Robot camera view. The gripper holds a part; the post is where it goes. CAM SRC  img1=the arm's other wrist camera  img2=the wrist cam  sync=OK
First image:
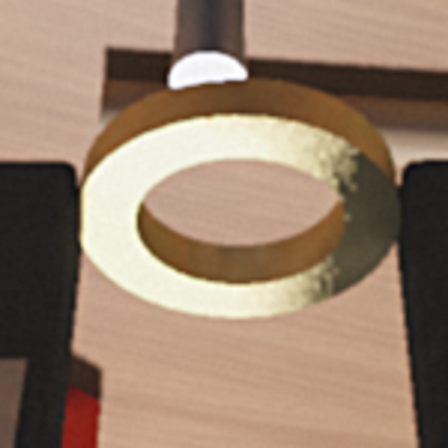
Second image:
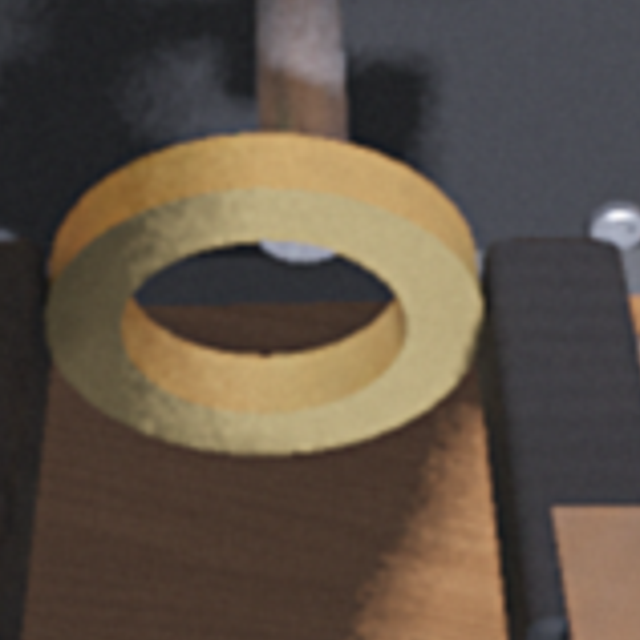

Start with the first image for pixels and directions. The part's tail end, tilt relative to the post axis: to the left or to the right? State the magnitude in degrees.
left, 0.1°

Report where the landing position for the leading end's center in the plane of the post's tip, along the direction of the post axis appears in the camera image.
(239, 116)

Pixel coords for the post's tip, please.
(208, 80)

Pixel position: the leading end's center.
(239, 183)

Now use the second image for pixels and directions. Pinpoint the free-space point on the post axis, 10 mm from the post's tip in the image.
(307, 355)

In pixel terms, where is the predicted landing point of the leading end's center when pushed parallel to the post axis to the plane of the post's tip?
(264, 185)

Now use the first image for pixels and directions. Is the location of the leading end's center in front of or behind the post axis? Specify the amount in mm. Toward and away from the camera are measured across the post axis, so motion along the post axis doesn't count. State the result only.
behind, 4.4 mm

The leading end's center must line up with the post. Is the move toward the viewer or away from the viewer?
toward

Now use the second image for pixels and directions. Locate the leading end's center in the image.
(264, 274)

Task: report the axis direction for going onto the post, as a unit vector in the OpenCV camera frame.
[-0.01, -0.68, 0.74]

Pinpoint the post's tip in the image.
(304, 230)

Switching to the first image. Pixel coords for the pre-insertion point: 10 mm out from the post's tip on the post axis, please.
(206, 174)

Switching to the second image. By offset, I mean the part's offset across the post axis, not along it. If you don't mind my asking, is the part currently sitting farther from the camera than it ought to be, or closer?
closer

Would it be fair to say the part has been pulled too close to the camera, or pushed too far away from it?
pulled
